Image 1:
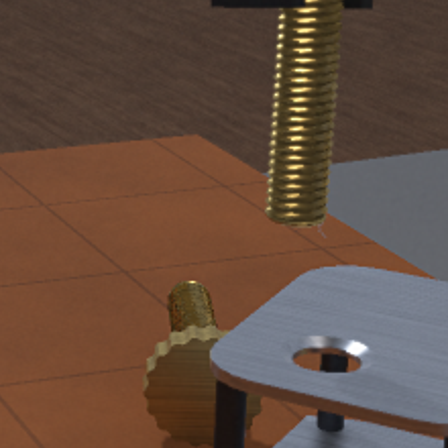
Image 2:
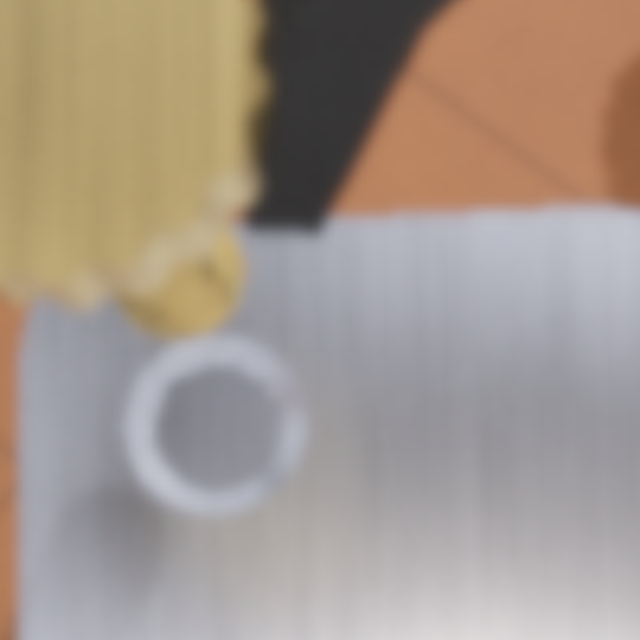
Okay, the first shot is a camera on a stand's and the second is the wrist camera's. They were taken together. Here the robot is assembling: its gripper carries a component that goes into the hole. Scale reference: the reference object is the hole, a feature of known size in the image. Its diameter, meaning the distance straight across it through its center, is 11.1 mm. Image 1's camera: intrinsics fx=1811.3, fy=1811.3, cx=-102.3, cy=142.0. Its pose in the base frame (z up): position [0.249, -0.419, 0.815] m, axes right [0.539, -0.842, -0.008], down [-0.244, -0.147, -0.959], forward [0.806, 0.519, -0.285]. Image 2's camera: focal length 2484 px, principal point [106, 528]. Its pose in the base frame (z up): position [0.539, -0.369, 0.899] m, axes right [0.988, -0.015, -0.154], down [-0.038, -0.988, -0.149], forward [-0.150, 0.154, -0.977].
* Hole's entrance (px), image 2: [215, 424]
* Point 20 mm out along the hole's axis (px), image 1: [334, 238]
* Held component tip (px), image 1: [295, 217]
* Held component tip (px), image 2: [181, 279]
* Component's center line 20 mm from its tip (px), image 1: [304, 98]
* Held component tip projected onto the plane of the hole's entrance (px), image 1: [288, 345]

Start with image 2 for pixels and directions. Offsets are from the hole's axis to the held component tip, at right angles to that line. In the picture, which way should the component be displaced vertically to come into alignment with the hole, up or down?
Down

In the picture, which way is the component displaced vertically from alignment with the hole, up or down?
Up
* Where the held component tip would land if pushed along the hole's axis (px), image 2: [214, 345]

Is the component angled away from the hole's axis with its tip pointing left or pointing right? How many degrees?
1.1° right
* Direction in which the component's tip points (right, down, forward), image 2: [0.17, 0.13, 0.98]
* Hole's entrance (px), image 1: [327, 353]
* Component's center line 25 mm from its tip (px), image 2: [125, 193]

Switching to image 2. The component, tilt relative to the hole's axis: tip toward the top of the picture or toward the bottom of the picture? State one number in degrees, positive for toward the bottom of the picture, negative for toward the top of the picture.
-1.4

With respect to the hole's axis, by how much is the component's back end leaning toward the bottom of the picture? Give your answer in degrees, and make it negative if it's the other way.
+1.4
